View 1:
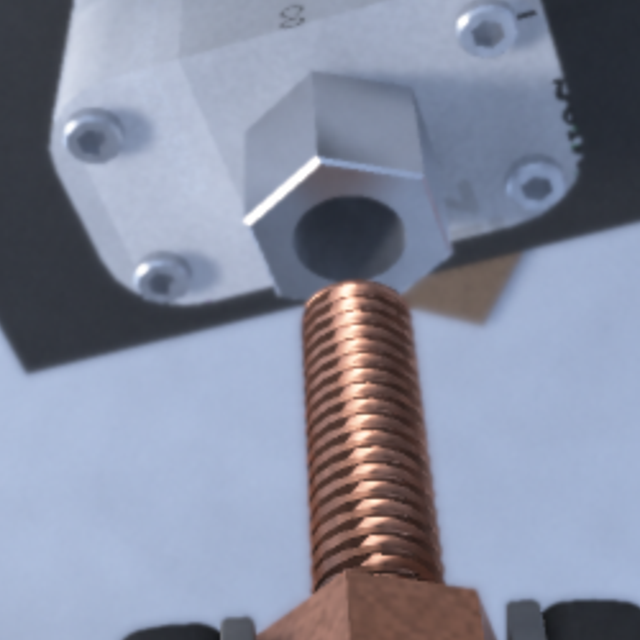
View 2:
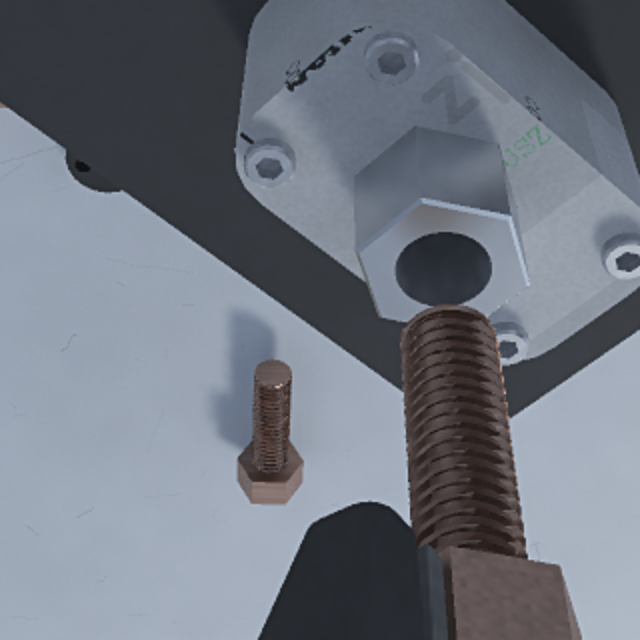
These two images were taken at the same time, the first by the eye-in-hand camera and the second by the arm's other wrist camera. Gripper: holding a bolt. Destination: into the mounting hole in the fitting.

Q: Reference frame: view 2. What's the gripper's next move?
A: It's lined up and straight, so slide it straight in.
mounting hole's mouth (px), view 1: (349, 239)
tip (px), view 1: (356, 318)
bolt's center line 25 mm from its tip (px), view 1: (376, 563)
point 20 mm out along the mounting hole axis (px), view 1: (363, 404)
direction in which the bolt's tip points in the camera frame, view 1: [0.01, -0.51, 0.86]
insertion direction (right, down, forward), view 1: [0.01, -0.51, 0.86]
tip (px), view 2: (448, 337)
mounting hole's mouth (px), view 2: (443, 270)
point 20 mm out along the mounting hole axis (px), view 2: (457, 408)
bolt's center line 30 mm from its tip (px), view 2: (473, 594)
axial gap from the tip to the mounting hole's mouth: 10.4 mm
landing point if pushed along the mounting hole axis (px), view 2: (442, 270)
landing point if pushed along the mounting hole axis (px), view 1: (349, 238)
